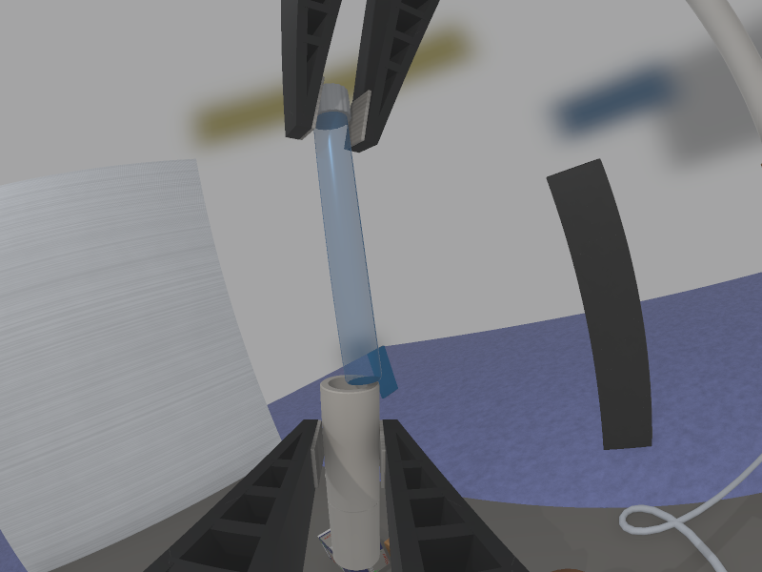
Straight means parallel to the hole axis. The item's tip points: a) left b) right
b
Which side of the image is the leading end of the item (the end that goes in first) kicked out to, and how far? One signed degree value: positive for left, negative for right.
-7.4°
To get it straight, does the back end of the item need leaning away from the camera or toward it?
Toward the camera
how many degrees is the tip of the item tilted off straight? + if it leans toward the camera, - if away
+4.1°
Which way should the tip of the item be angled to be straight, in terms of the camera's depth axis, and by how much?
Away from the camera, 4.1°
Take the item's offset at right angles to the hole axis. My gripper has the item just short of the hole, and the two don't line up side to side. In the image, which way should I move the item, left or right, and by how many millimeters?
Left, 4.7 mm
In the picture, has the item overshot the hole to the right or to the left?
It has overshot to the right.
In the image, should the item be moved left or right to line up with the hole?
Left
